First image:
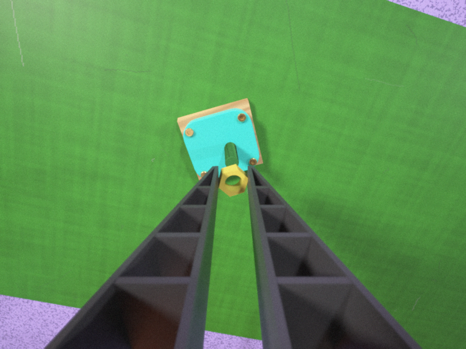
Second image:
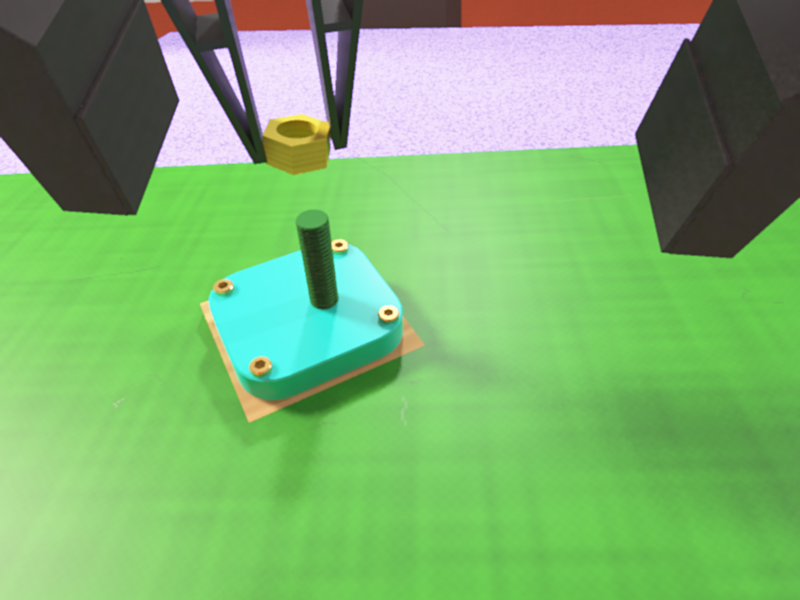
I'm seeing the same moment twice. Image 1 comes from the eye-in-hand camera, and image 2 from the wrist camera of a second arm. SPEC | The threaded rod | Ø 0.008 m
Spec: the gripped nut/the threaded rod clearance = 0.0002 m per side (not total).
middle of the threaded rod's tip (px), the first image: (232, 163)
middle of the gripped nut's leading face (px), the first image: (231, 177)
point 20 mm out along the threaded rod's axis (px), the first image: (233, 178)
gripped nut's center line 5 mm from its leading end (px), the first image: (233, 181)
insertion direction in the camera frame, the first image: [-0.05, -0.42, 0.90]
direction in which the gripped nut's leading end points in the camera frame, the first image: [-0.13, -0.40, 0.91]
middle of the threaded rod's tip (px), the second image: (311, 218)
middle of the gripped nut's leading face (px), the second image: (299, 158)
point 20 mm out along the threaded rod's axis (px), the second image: (300, 142)
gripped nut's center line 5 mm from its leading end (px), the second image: (297, 136)
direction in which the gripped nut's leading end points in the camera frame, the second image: [-0.06, 0.75, 0.66]
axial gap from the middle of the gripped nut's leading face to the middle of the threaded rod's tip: 16.8 mm
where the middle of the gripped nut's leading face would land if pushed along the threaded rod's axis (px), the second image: (308, 220)
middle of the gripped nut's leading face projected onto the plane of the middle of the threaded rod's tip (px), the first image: (230, 164)
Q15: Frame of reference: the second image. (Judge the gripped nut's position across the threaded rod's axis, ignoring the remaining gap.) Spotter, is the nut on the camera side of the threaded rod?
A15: Yes
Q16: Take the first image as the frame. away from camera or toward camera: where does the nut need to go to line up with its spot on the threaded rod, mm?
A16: toward camera, 0.6 mm
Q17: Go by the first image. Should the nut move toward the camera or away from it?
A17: toward
